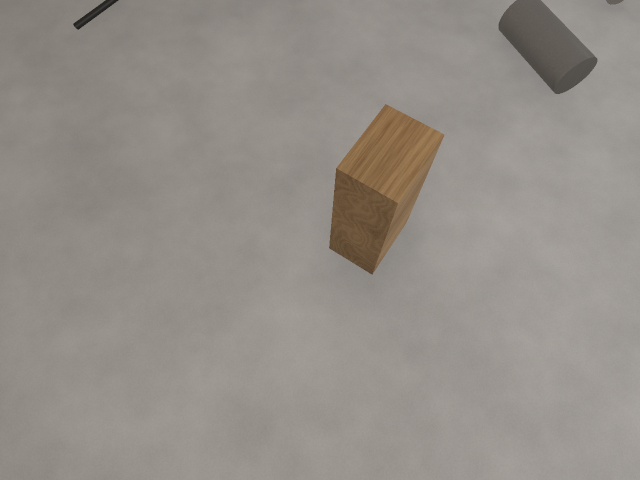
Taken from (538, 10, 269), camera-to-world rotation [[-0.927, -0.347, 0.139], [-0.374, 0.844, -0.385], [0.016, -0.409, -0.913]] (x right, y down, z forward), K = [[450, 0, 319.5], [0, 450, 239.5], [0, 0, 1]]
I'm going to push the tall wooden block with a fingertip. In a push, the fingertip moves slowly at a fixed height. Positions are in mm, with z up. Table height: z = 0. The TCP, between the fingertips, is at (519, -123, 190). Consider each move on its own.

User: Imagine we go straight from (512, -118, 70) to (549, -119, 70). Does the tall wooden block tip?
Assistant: Yes.

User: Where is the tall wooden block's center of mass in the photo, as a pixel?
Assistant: (378, 200)

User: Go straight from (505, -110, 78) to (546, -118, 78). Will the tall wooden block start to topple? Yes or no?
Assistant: Yes
